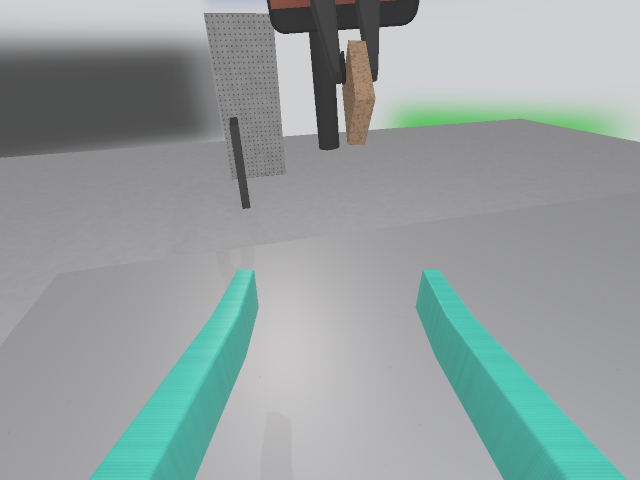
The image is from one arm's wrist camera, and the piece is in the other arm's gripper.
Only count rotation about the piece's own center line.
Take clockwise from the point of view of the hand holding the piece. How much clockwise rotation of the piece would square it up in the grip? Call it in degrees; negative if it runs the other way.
6
